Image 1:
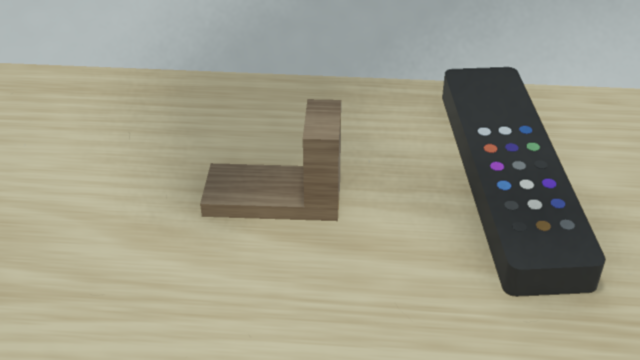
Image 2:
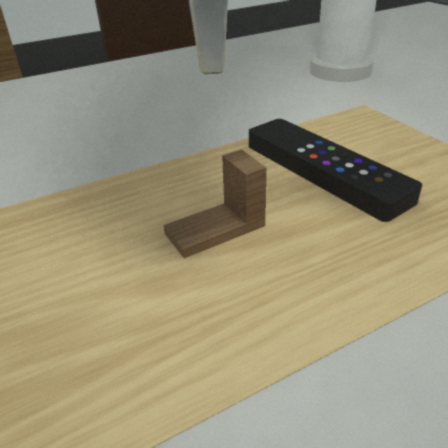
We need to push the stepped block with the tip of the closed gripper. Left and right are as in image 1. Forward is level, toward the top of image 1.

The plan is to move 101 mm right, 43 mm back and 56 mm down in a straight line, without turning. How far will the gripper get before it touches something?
All the way
